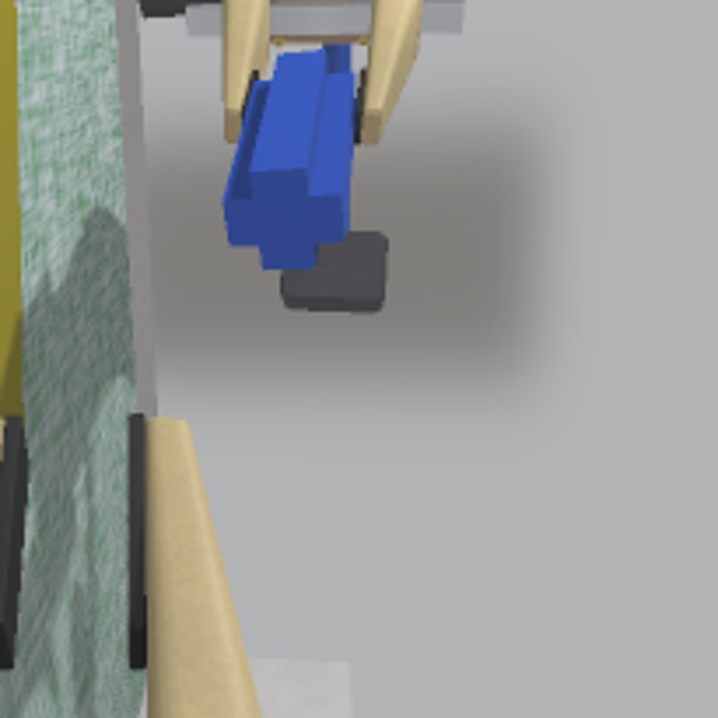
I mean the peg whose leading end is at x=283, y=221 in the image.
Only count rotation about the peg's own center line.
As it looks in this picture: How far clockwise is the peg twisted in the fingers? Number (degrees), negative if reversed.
-5

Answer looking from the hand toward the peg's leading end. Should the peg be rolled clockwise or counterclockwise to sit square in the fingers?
Counterclockwise
